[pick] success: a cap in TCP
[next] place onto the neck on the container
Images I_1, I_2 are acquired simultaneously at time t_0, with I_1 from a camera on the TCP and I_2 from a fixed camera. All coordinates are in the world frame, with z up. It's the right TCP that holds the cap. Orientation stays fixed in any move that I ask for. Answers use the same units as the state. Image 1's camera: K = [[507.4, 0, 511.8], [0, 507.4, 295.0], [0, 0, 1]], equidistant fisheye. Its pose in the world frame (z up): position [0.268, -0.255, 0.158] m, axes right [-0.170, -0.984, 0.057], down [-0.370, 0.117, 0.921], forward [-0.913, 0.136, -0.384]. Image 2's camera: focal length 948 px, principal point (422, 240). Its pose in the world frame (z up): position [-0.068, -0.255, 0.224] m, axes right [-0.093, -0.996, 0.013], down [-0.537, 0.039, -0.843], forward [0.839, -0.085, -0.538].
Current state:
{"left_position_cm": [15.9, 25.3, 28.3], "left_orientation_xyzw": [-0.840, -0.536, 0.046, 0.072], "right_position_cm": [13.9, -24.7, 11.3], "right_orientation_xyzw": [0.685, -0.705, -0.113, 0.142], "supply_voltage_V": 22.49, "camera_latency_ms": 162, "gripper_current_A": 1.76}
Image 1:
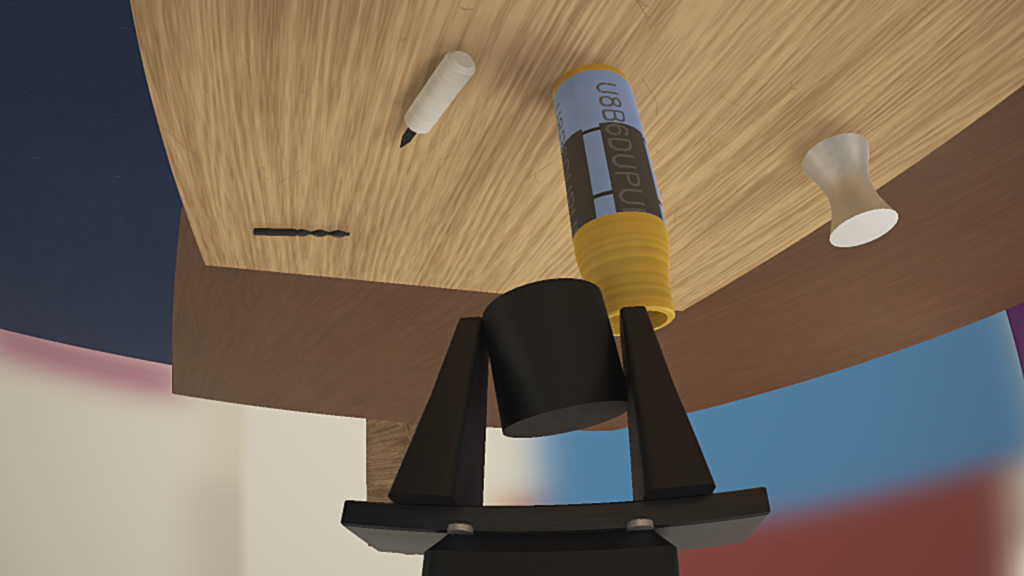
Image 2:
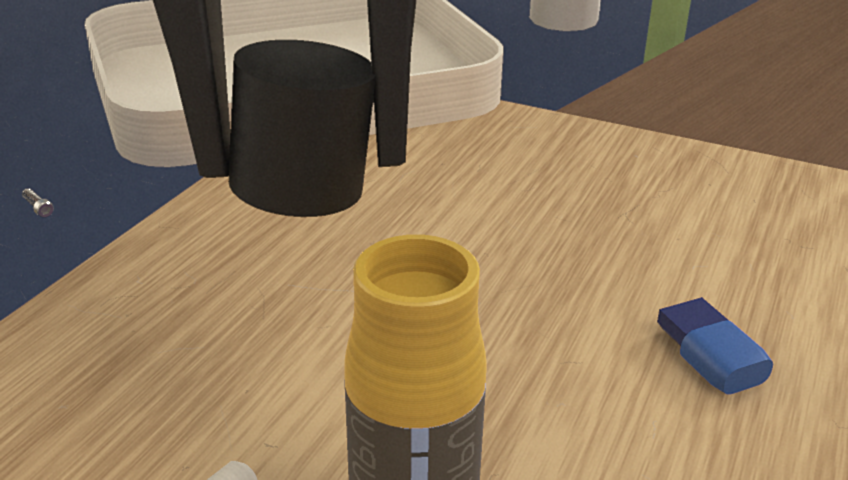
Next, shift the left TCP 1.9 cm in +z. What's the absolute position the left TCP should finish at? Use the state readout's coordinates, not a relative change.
[15.9, 25.3, 30.2]
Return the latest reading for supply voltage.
22.49 V
